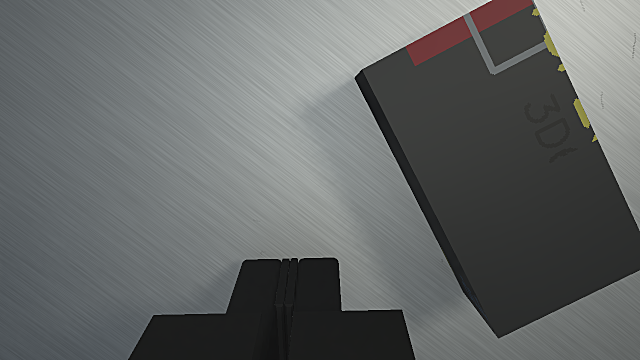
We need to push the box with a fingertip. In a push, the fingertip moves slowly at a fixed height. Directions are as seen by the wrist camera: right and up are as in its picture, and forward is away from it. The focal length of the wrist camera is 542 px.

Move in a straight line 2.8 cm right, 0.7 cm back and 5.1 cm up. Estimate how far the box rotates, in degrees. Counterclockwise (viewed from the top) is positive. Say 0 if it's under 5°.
-29

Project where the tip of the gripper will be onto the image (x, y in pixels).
[403, 85]
